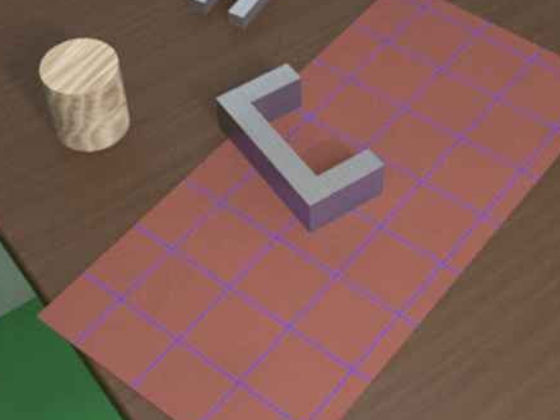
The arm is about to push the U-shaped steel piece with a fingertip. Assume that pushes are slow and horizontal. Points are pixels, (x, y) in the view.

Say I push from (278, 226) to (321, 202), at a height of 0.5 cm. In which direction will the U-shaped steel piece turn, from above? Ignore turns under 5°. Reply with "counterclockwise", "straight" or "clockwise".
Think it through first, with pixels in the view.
In the view, it goes mostly right.
The center of mass is at (287, 150). Projected to the push's height, it's at (288, 160).
The push's line passes below the center of mass.
Pushing right, below the center of mass, turns it counterclockwise.
Answer: counterclockwise
